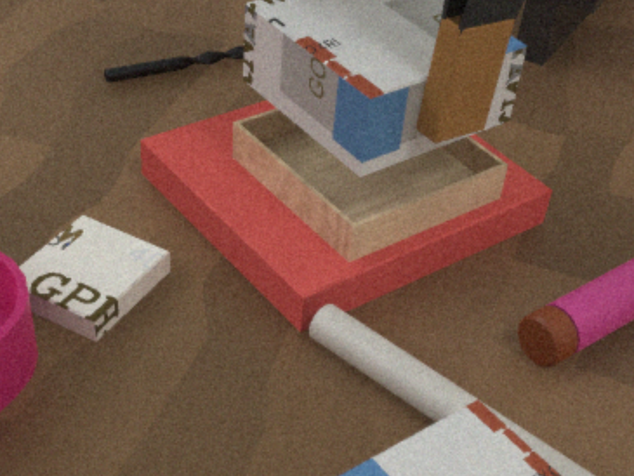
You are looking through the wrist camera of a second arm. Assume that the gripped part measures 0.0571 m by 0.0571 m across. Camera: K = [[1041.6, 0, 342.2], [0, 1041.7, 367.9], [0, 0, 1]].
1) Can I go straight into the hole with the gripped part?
Yes. It's lined up and straight, so guide it straight in.
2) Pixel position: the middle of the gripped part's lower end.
[375, 102]
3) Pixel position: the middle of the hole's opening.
[370, 143]
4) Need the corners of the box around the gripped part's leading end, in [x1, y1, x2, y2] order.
[245, 39, 505, 177]
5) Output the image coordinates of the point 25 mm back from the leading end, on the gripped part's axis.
[385, 24]
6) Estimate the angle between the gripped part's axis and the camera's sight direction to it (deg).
59 degrees
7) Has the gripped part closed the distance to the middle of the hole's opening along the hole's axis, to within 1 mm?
no
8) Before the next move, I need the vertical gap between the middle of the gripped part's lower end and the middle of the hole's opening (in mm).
14.4 mm
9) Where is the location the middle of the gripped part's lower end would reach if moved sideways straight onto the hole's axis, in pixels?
[375, 102]
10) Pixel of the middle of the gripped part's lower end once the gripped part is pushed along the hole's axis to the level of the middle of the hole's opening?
[370, 143]
